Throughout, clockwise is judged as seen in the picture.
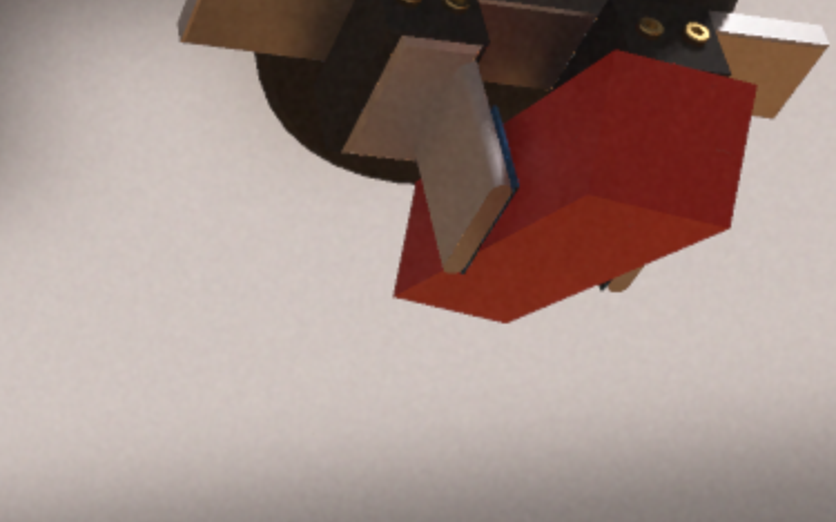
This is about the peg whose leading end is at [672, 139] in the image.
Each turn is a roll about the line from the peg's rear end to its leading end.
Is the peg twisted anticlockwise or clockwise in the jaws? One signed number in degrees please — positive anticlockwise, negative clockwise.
-7
